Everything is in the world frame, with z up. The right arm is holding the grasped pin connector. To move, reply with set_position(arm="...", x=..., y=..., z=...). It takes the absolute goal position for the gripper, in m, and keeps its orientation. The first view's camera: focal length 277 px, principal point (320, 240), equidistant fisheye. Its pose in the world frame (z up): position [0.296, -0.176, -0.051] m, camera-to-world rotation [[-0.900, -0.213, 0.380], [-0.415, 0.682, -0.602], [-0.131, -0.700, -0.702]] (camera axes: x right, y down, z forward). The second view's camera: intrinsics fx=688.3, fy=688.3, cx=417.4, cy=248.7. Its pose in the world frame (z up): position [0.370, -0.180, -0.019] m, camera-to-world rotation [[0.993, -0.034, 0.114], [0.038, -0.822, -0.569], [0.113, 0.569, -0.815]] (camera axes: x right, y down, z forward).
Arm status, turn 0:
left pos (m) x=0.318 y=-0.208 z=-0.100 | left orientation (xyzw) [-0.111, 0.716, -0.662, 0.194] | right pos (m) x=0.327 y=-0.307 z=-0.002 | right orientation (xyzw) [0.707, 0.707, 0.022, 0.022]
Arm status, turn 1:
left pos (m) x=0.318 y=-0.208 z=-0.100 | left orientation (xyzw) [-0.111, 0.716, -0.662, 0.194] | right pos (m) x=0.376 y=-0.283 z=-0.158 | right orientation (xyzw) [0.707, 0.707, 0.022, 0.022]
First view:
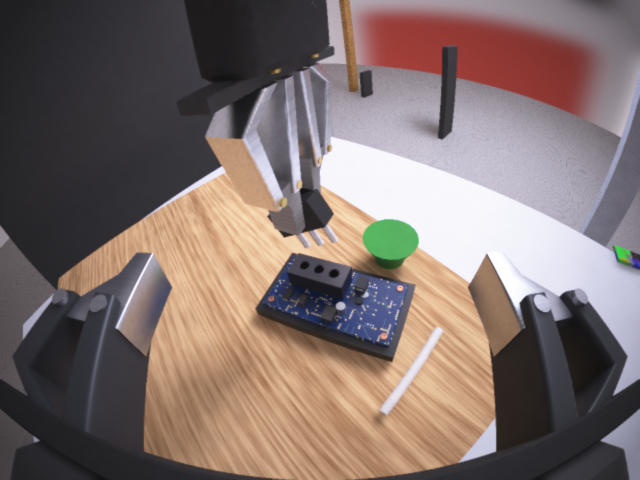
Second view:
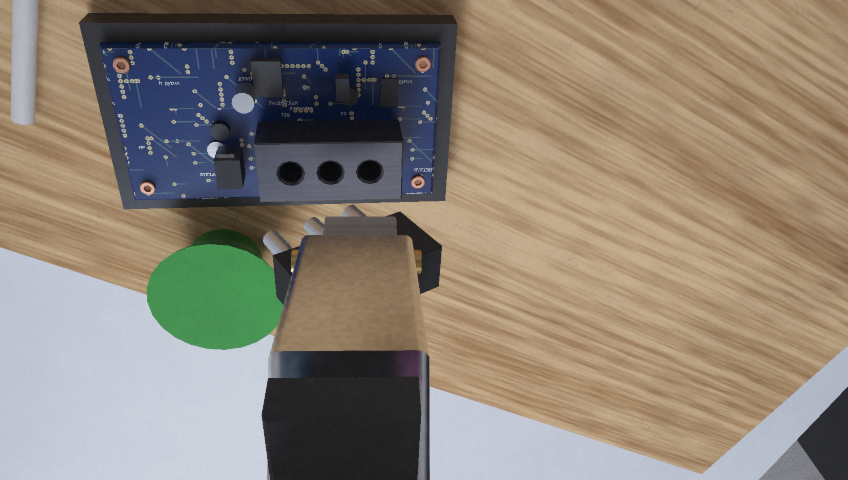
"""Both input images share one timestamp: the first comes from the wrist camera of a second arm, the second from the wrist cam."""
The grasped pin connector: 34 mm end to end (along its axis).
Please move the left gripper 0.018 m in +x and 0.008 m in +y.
set_position(arm="left", x=0.336, y=-0.200, z=-0.100)

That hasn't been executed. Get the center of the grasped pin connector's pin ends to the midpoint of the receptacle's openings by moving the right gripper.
set_position(arm="right", x=0.381, y=-0.282, z=-0.186)
